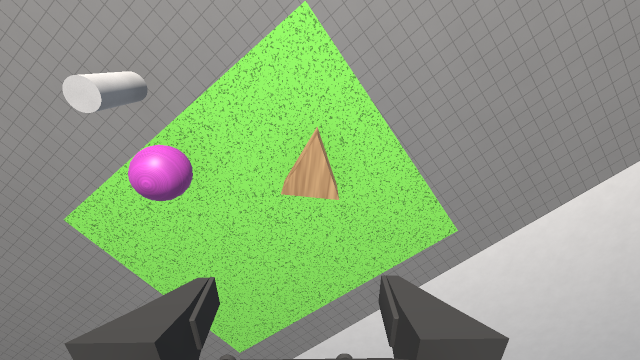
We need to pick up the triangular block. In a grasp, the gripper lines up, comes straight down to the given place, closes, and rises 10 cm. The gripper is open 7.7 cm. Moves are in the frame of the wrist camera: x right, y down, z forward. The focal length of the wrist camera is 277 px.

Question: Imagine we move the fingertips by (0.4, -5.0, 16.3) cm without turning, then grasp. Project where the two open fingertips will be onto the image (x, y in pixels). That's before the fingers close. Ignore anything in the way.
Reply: (278, 182) and (350, 182)

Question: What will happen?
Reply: It's held firmly, and lifts cleanly.
